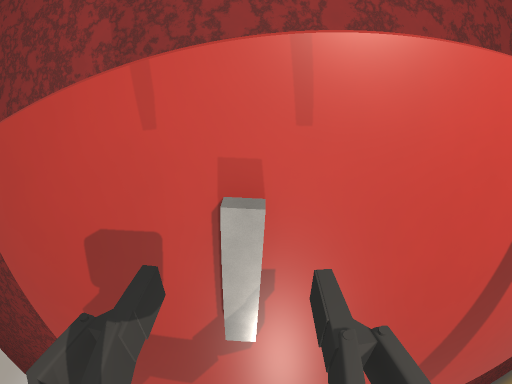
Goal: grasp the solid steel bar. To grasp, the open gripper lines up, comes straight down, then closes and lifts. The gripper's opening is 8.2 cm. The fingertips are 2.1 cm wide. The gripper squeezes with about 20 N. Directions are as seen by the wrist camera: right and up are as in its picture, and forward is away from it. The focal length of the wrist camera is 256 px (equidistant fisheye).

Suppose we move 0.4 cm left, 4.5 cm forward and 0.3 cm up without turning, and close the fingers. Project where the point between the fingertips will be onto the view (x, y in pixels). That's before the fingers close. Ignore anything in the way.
[234, 259]

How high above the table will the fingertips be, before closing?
0.8 cm

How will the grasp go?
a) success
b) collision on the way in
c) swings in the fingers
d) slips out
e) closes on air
a
